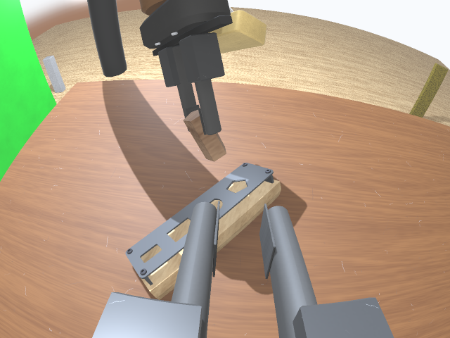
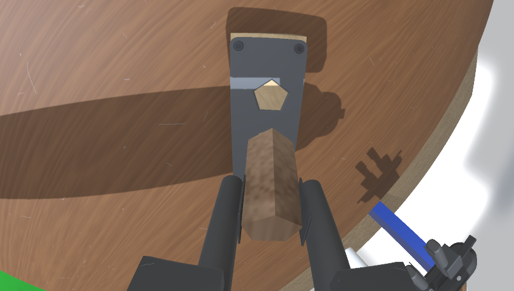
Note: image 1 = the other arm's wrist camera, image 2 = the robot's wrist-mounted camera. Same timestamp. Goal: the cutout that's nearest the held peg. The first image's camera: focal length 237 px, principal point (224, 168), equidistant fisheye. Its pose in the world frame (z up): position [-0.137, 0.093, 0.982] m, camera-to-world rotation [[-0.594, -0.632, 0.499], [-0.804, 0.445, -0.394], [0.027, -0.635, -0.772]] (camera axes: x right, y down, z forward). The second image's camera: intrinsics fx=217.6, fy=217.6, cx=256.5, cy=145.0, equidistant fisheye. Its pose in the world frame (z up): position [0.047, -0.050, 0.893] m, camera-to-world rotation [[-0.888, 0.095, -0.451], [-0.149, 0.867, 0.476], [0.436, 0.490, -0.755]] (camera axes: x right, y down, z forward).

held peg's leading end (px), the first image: (216, 154)
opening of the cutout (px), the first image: (237, 185)
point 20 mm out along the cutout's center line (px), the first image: (232, 170)
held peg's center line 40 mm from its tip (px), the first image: (197, 120)
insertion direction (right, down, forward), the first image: [0.30, 0.82, 0.48]
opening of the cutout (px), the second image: (270, 97)
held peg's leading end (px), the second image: (270, 146)
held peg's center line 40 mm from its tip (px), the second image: (271, 216)
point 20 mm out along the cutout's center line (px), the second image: (271, 108)
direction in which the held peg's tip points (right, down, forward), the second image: [0.03, -0.67, 0.75]
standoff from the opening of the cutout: 45 mm
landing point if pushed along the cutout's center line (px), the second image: (268, 111)
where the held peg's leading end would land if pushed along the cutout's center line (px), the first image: (230, 190)
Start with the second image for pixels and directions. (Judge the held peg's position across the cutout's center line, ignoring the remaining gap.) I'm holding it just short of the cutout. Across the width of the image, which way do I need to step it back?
To the right.
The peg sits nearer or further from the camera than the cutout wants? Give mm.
Further, 10 mm.
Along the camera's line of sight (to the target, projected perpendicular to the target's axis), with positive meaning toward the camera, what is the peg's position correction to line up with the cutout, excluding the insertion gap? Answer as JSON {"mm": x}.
{"mm": 10}
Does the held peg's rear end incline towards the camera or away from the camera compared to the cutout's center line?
away
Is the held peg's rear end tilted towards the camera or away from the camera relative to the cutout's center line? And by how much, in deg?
away, 10°
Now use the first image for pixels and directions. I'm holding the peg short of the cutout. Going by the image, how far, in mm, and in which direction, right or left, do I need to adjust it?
9 mm, right
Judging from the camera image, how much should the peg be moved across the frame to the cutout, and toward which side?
9 mm toward the right
